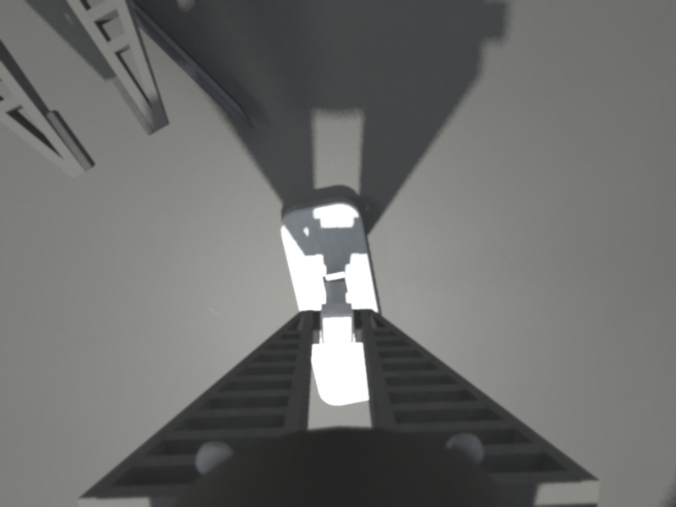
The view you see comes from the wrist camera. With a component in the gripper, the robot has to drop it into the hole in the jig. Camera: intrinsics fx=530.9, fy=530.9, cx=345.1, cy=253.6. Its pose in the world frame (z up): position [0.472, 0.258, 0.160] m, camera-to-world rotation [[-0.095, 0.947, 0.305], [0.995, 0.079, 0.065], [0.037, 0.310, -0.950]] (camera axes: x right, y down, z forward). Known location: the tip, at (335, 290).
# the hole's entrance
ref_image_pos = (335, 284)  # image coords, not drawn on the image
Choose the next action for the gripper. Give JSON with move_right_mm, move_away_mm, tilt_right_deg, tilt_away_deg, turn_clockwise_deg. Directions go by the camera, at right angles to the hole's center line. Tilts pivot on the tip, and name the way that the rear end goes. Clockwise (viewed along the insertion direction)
{"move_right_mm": 0.1, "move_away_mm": -0.5, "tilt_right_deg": 0, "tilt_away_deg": 0, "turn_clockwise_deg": -10}

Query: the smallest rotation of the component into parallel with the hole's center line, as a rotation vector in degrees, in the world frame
[0, 0, 0]

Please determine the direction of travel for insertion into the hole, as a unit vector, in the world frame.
[0.00, 0.00, -1.00]

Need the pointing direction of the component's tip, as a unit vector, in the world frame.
[0.00, 0.00, -1.00]

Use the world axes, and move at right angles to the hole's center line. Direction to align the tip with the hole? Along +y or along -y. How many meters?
0.0000 m
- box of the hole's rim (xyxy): [322, 272, 348, 296]
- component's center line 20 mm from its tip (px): (336, 311)
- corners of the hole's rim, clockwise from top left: (322, 276), (343, 272), (348, 292), (326, 296)
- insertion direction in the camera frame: [-0.04, -0.31, 0.95]
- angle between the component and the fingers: 3.6 deg
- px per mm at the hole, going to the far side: 2.3
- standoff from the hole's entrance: 0.0052 m
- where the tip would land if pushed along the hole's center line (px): (335, 285)
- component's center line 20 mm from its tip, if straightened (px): (336, 311)
